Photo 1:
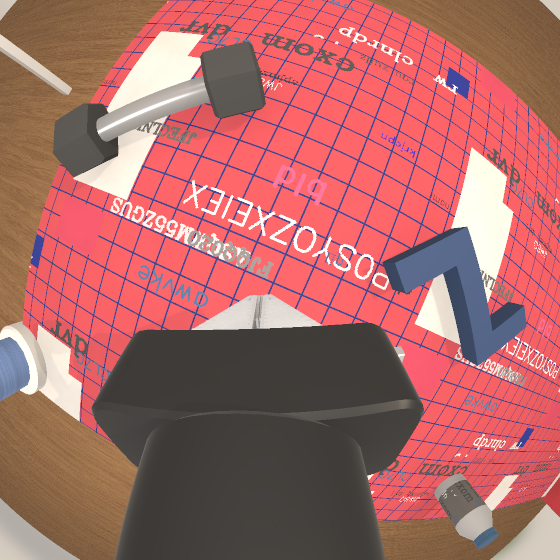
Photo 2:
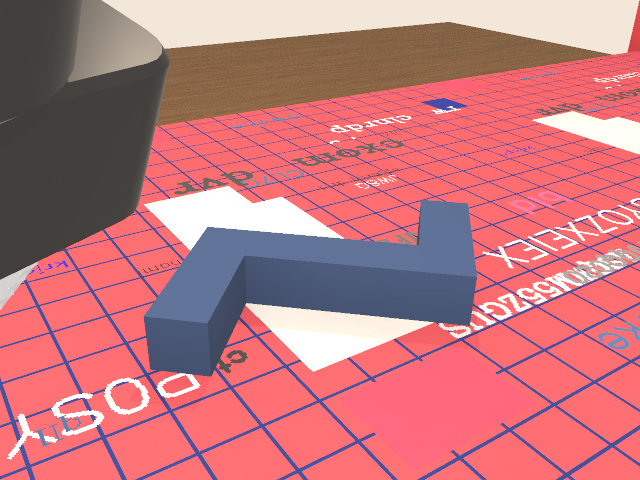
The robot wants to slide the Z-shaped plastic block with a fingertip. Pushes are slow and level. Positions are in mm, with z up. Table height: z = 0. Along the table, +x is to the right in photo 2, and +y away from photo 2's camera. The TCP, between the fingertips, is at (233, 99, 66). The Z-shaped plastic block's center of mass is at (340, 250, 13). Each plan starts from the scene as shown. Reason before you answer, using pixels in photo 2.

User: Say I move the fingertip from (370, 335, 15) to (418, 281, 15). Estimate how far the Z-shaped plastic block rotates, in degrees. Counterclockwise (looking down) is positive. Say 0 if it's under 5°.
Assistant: Center of mass: (332, 274)
Path: (379, 200) to (482, 243)
Looking along the push, its line passes 78 mm left of the center of mass.
Pushing on the left turns it clockwise.
Answer: -28

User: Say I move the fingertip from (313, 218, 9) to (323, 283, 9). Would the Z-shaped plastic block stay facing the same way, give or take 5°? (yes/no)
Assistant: Center of mass: (332, 274)
Path: (269, 317) to (297, 247)
Looking along the push, its line passes 22 mm left of the center of mass.
Pushing on the left turns it clockwise.
Answer: no
